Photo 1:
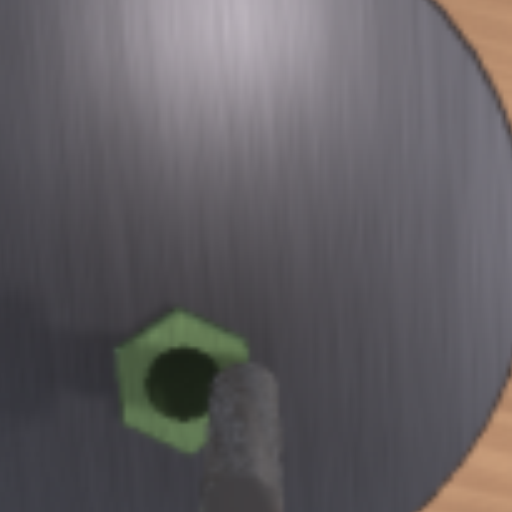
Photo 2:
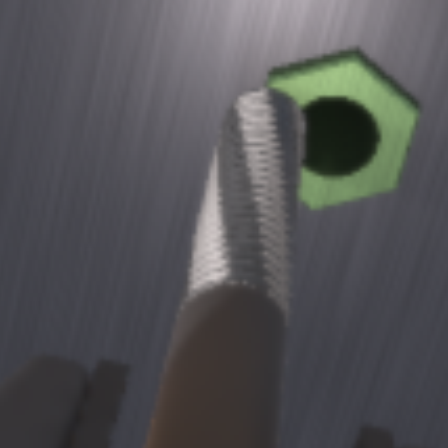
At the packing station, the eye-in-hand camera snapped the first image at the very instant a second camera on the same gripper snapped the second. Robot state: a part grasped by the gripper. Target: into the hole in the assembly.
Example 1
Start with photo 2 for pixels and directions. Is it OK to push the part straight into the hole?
Not yet. Tilt the part's back end 4 degrees away from the camera, pivoting on its tip. Move the part 6.9 mm right and 1.6 mm away from the camera. Then slide it straight in.
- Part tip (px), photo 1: (244, 392)
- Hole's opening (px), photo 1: (183, 384)
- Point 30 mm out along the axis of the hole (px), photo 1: (172, 482)
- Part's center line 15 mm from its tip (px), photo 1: (242, 446)
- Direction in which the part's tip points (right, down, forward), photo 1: [0.05, -0.25, 0.97]
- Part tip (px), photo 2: (264, 122)
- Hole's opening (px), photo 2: (333, 137)
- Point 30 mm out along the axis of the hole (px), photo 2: (310, 371)
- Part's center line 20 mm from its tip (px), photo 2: (244, 247)
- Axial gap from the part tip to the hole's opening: 1.6 mm
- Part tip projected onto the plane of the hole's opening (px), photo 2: (266, 113)
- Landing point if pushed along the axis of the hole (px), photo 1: (243, 387)
